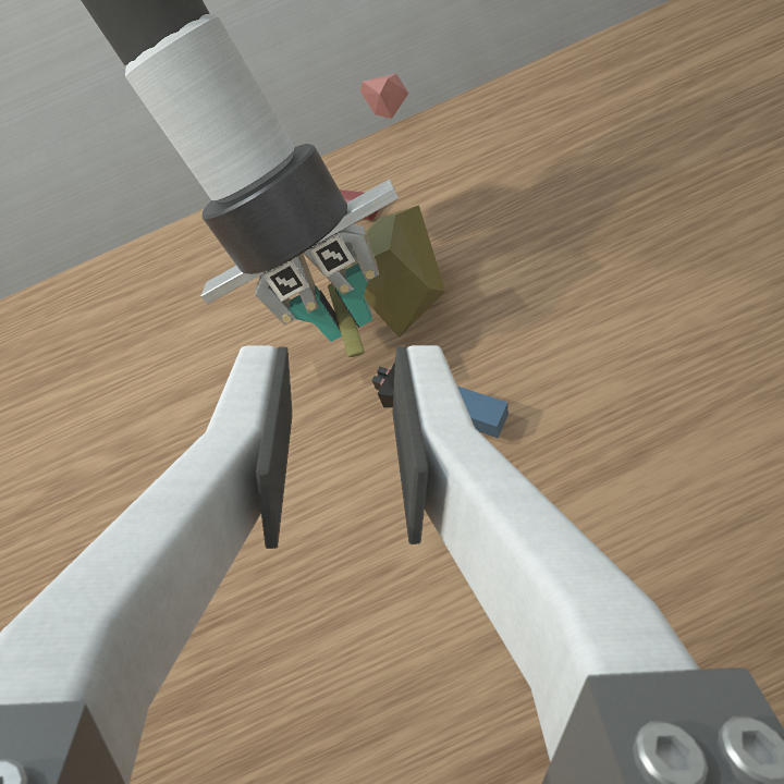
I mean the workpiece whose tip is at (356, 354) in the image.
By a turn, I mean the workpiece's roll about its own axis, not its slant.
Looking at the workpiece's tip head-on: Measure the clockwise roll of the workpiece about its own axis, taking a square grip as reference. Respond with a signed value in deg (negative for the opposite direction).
17

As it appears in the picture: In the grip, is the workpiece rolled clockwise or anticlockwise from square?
clockwise
